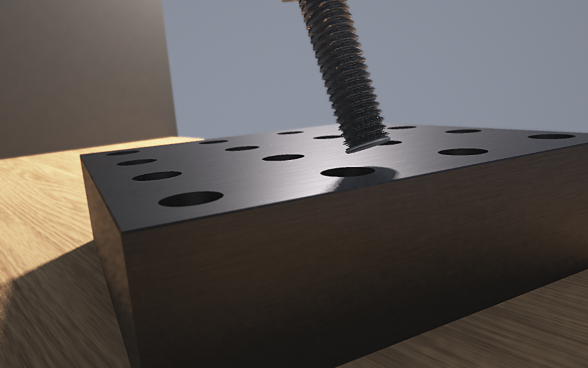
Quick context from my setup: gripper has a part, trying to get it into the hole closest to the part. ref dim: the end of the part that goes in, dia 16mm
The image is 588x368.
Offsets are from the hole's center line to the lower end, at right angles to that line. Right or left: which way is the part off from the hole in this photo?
It's off to the right.
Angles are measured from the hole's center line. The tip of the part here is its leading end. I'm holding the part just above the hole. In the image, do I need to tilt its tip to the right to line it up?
No
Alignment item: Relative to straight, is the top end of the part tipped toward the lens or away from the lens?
The top end is tipped 11.5° away from the lens.
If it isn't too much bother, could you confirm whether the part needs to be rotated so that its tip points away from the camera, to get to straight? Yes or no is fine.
Yes
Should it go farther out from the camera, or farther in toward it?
Farther in toward the camera, 8 mm.
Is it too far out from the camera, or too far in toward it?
Too far out from the camera, 8 mm.
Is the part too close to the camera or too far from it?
Too far
